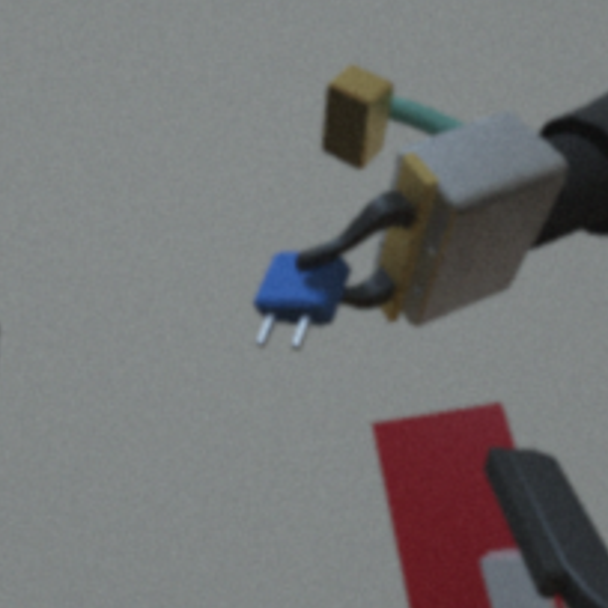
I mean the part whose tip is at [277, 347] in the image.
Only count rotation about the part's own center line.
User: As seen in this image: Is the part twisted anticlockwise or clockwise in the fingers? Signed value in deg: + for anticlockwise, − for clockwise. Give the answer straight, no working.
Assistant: +32
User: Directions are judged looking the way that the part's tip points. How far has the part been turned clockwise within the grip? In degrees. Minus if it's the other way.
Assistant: +32
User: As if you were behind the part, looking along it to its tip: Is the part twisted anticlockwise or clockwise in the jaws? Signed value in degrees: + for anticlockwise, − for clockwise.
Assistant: -32
